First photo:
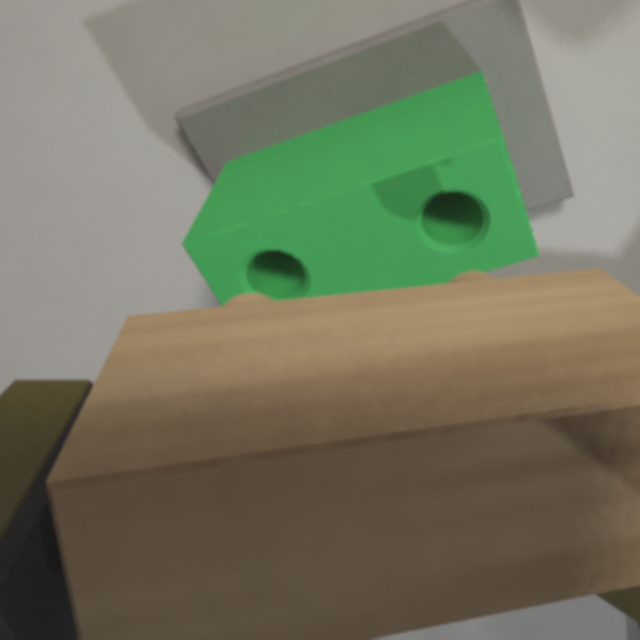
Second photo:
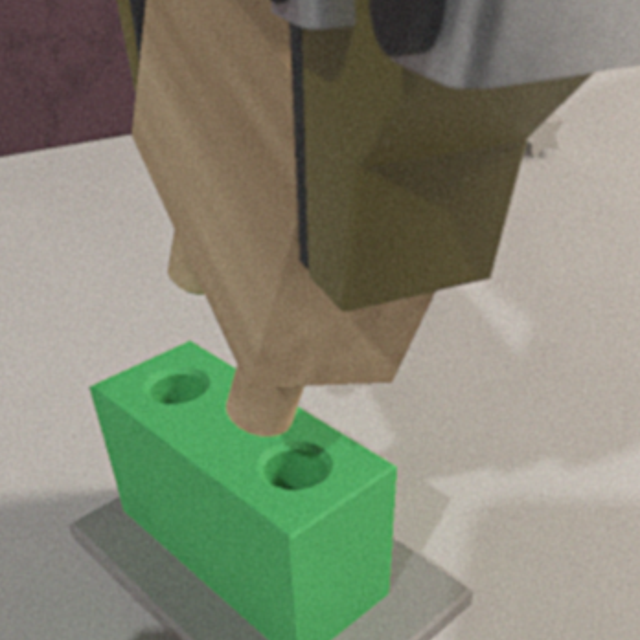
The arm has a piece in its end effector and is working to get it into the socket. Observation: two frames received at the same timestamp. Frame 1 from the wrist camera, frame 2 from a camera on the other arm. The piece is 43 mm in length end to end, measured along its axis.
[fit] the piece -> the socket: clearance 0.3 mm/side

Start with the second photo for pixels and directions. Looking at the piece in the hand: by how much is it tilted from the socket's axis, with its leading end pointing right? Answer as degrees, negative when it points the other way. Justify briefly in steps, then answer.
Leading end at [224, 342]
30 mm back along its center line: [277, 133]
If it were straight, that would be at [195, 112]
The difference has a component of 77.5 px right
At about 8.82 px/mm, that's 77.5 / 8.82 = 8.8 mm
Its tail end leans asin(8.8 / 30) = 17° that way, so its leading end points left
Answer: -17

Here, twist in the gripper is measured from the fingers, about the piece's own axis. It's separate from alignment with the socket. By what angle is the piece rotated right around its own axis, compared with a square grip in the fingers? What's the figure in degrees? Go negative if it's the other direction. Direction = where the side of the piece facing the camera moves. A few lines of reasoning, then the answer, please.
Across its leading end, its midline runs from [196, 343] to [252, 342]
Square in the fingers, that would run from [195, 342] to [252, 343]
So it's rolled about 2° right
Answer: 2

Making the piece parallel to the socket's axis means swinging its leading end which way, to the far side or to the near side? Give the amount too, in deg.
near side, 8 deg

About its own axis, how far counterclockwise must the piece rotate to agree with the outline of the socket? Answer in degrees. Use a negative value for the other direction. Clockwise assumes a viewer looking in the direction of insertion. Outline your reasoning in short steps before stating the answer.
Across its leading end, its midline runs from [196, 343] to [252, 342]
Matched to the socket, that would run from [200, 350] to [247, 336]
So it's rolled about 20° clockwise
Answer: 20

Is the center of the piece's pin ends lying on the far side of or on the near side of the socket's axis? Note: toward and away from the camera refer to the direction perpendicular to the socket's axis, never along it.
near side
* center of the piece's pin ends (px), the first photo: [363, 310]
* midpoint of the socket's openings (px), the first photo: [361, 251]
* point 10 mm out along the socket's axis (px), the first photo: [356, 290]
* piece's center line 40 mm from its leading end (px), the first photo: [433, 510]
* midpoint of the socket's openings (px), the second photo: [231, 422]
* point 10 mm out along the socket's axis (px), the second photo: [224, 367]
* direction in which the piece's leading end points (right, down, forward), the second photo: [-0.30, 0.63, 0.71]
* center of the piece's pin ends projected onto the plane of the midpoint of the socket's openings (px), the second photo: [235, 426]
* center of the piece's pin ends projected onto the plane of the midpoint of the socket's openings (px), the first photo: [369, 250]

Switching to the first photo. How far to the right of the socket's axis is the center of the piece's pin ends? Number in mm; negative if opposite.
1.3
